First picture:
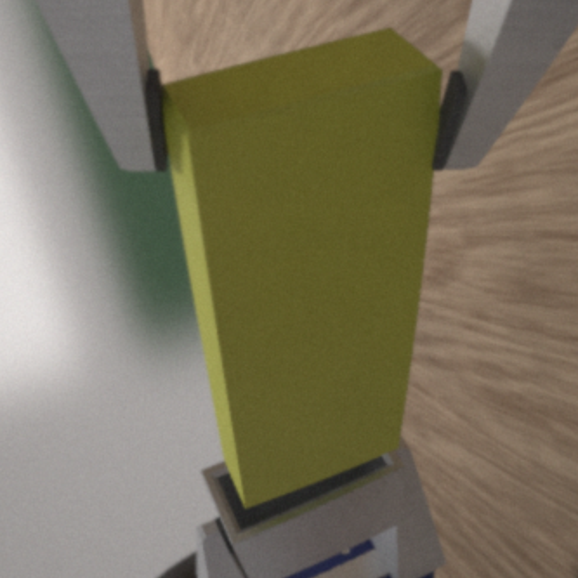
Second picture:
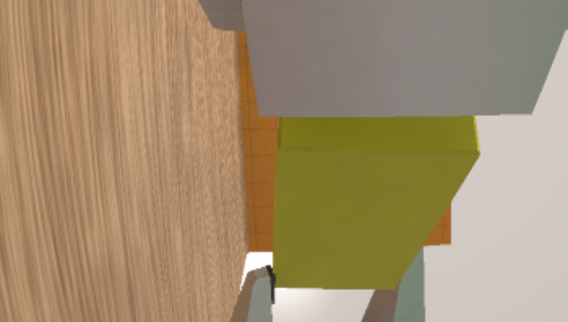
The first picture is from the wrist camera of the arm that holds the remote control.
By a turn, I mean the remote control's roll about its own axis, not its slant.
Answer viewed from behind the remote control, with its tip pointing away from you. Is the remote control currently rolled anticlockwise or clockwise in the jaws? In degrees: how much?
Anticlockwise, 20°
